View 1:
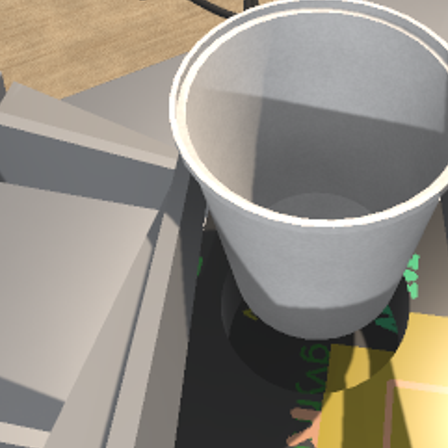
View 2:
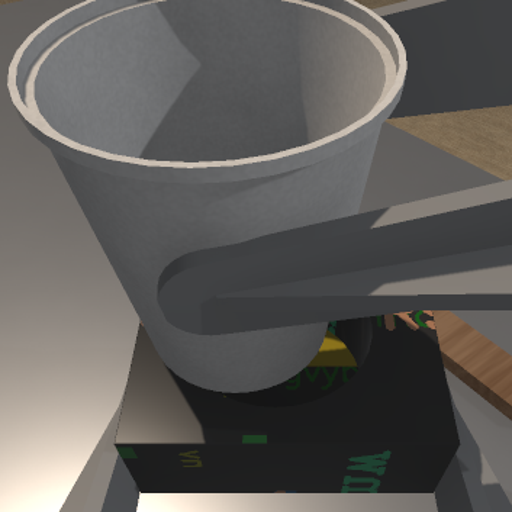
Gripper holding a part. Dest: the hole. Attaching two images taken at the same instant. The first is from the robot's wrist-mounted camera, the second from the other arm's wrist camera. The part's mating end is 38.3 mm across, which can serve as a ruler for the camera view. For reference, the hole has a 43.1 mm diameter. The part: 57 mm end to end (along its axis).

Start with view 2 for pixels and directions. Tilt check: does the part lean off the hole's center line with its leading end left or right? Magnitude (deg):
0.0 degrees
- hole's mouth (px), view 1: (316, 297)
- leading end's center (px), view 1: (317, 259)
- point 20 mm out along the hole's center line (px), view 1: (318, 253)
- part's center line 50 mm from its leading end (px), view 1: (324, 120)
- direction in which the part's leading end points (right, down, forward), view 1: [-0.04, 0.67, 0.74]
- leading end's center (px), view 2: (240, 318)
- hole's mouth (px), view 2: (276, 324)
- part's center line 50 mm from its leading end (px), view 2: (216, 99)
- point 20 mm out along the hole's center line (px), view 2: (274, 260)
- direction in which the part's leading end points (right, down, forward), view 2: [0.00, 0.60, 0.80]
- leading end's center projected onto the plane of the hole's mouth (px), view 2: (241, 327)
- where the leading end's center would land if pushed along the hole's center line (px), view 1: (317, 266)
